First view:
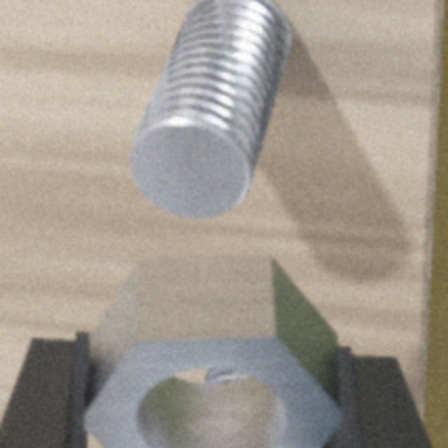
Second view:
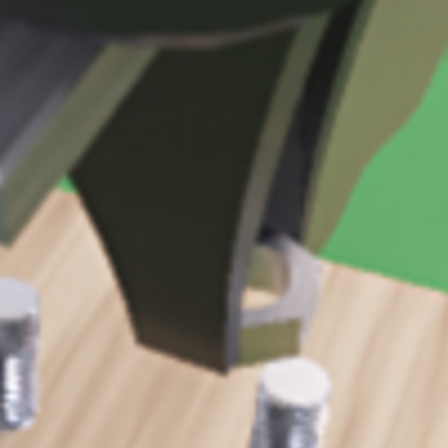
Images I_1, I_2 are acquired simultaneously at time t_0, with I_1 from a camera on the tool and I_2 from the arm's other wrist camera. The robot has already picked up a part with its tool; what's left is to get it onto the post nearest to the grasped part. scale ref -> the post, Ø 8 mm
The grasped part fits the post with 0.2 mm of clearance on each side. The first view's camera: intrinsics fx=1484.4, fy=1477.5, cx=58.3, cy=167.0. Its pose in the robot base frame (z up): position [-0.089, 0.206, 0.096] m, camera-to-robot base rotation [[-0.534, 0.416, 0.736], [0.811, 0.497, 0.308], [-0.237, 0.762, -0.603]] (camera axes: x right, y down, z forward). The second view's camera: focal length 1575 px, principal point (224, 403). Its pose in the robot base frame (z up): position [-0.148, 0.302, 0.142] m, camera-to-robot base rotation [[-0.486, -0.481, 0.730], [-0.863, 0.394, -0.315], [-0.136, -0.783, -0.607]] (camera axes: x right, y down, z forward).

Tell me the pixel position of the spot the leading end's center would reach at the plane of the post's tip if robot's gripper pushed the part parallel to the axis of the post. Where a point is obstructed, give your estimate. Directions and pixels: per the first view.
(237, 244)

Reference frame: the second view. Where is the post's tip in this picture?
(295, 379)

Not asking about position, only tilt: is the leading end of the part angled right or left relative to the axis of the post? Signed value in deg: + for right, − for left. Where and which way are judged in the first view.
-11.7

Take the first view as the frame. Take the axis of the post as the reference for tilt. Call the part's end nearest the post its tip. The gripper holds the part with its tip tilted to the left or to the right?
The tip is tilted to the left.

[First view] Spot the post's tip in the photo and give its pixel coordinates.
(188, 171)

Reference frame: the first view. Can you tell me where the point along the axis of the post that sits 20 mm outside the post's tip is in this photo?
(108, 393)

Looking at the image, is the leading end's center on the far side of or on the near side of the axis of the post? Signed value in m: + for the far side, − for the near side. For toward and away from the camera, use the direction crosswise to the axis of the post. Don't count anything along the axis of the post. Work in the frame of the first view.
0.0044

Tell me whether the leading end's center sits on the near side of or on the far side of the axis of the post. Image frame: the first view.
far side

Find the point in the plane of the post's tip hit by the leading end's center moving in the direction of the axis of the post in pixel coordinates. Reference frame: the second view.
(240, 382)

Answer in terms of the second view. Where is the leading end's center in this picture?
(249, 319)

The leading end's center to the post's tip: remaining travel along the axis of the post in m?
0.0087 m

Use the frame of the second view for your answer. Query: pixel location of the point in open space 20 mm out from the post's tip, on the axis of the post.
(322, 230)

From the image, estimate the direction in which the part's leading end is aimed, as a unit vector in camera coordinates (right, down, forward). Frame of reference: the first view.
[0.07, -0.62, 0.78]

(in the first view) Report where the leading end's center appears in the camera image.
(210, 334)

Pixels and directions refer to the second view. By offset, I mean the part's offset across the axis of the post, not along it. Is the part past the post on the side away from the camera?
No

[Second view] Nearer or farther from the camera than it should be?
nearer
